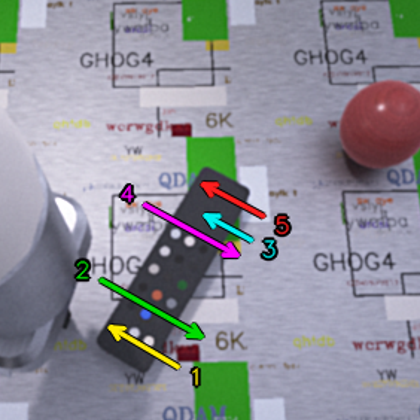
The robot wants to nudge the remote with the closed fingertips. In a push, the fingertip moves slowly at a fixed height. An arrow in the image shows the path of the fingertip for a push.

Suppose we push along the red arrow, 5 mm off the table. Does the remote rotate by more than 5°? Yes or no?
Yes

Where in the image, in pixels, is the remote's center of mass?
(175, 266)

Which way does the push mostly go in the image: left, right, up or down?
left

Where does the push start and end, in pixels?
From (263, 215) to (203, 184)
